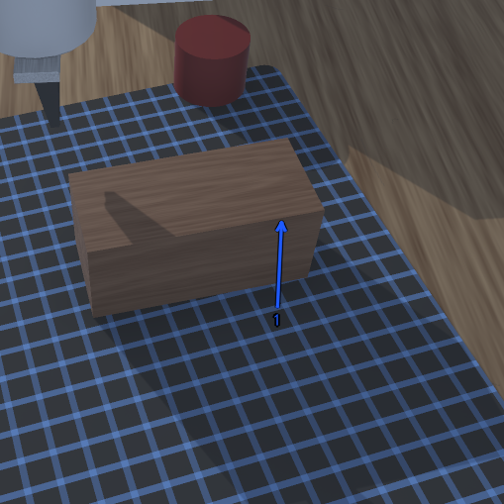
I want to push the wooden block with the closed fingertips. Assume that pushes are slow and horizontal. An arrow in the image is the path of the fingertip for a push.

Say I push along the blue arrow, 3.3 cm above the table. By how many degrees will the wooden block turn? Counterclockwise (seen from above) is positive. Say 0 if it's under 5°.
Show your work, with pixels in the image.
The push goes from (277, 306) to (281, 222).
In the image, it goes mostly up.
The center of mass is at (191, 227).
The push's line passes right of the center of mass.
Pushing up, right of the center of mass, turns it counterclockwise.
Answer: 27
